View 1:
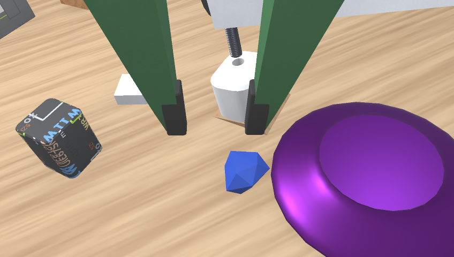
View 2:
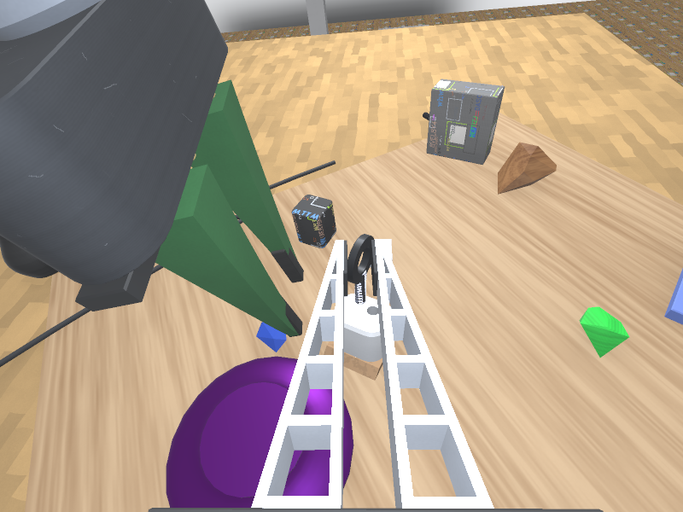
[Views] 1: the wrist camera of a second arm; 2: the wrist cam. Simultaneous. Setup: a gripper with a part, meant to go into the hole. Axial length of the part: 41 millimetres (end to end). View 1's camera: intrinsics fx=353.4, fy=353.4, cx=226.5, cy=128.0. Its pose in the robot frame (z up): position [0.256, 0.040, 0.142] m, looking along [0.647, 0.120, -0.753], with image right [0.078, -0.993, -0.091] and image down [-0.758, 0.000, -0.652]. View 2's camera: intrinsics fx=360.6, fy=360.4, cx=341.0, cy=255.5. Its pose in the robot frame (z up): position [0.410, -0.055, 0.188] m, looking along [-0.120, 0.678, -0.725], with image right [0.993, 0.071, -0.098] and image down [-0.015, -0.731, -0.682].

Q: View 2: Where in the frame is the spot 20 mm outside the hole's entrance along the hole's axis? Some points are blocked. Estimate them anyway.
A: (374, 284)
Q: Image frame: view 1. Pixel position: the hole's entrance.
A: (238, 62)
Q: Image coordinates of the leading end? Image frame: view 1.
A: (236, 54)
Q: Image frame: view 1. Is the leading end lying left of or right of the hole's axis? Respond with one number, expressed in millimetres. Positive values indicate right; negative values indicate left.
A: 0.1
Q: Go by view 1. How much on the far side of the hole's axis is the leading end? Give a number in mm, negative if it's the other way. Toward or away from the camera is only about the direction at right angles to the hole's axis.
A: -7.0
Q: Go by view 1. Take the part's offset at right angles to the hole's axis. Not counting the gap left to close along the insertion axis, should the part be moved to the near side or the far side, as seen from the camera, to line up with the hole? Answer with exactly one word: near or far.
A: far
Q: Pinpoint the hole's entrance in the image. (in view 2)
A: (372, 310)
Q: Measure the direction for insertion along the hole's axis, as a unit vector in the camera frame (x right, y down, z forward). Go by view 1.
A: [0.22, 0.69, 0.69]
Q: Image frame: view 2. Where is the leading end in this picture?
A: (360, 300)
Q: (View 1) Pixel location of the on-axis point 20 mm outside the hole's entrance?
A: (230, 28)
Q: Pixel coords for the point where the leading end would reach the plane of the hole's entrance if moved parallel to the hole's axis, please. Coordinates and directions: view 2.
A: (360, 312)
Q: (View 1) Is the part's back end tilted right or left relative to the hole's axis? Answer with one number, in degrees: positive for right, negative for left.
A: 1
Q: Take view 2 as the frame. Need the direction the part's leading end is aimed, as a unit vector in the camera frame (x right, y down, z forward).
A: [0.03, 0.76, 0.65]
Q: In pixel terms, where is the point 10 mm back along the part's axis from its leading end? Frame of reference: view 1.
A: (232, 36)
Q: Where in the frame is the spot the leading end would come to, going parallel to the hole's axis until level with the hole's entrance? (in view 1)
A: (240, 69)
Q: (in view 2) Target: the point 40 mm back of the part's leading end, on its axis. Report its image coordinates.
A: (361, 240)
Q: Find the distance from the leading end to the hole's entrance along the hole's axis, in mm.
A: 9.2 mm
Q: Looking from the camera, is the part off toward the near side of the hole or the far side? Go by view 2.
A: Near side
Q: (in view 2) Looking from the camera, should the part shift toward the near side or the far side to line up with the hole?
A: Far side
